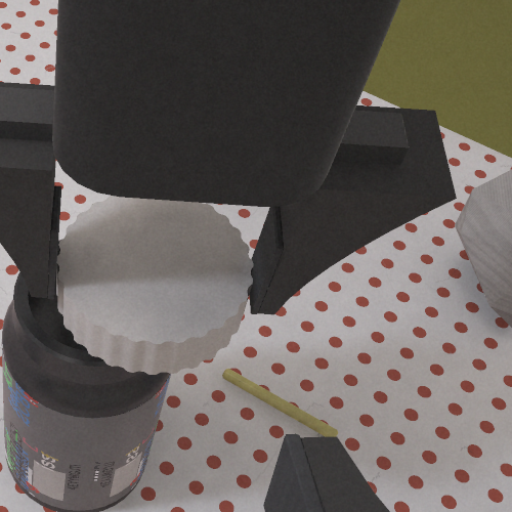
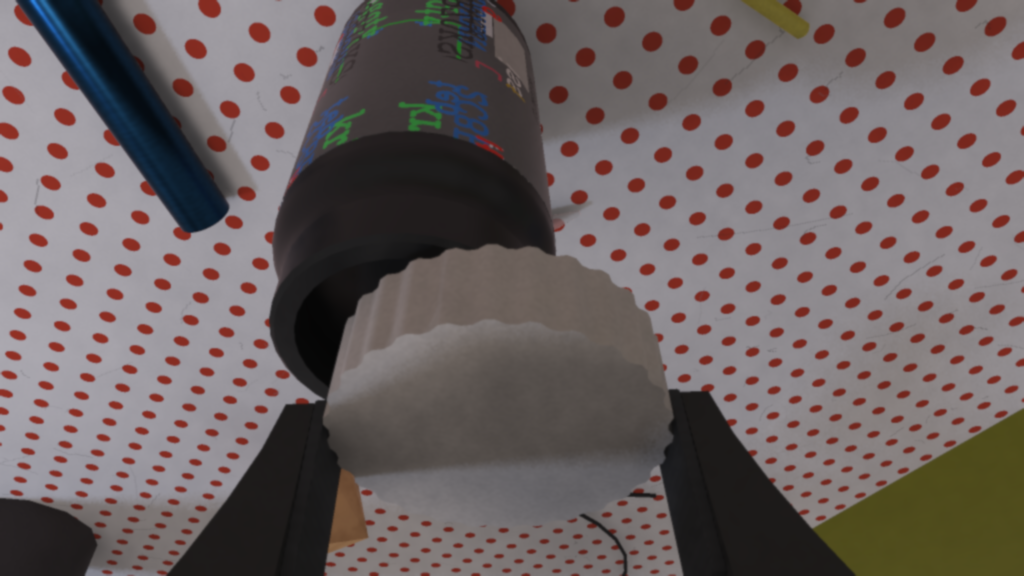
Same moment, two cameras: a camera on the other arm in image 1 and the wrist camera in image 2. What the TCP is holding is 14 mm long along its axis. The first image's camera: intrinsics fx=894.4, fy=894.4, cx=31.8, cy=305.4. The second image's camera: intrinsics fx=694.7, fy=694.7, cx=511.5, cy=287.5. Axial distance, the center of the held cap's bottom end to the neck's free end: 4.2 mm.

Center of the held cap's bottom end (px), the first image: [149, 294]
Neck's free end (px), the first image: [94, 295]
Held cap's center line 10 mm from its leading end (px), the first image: [152, 272]
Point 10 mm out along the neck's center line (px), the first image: [96, 273]
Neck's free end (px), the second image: [409, 343]
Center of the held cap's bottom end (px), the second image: [500, 366]
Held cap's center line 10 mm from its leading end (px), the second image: [499, 416]
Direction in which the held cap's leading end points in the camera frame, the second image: [0.01, -0.68, 0.74]
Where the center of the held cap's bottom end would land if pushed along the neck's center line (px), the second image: [499, 347]
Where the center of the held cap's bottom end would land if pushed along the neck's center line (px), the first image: [147, 303]

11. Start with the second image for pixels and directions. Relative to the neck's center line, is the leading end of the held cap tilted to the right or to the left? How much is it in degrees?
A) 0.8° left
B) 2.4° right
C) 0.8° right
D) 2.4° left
B

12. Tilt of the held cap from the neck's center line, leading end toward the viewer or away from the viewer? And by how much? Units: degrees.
0.0°
